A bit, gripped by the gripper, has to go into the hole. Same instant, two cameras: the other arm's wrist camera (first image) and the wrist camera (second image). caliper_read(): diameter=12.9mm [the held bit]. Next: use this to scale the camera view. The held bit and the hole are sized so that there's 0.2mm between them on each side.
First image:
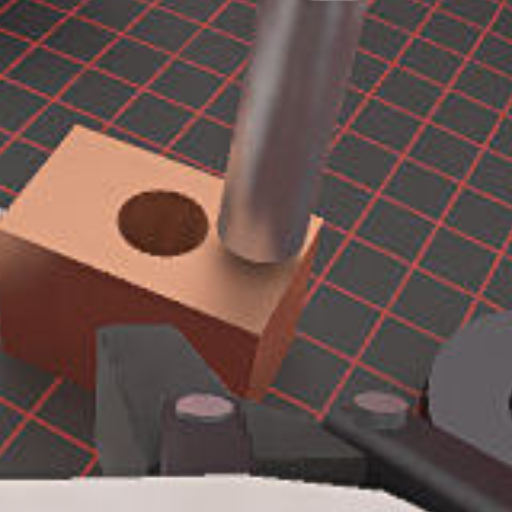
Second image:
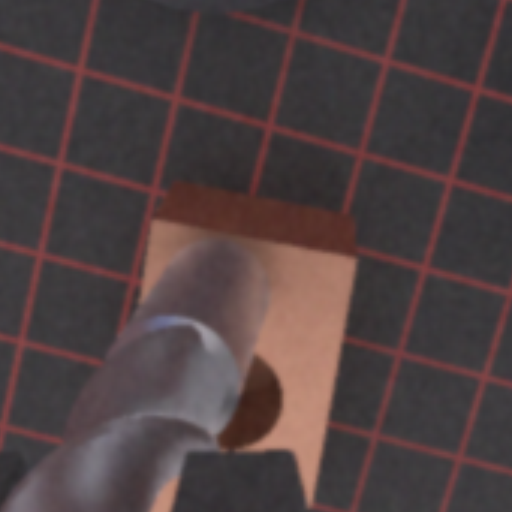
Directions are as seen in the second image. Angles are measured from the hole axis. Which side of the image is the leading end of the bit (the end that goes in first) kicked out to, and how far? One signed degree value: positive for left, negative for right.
-2°
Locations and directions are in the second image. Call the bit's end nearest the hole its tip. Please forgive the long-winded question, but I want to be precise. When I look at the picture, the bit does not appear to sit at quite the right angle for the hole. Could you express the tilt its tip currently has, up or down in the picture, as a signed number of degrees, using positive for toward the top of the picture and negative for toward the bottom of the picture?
-2°
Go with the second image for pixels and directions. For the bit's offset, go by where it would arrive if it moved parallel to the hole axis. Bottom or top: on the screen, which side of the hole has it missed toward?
top
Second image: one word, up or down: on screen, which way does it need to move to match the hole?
down
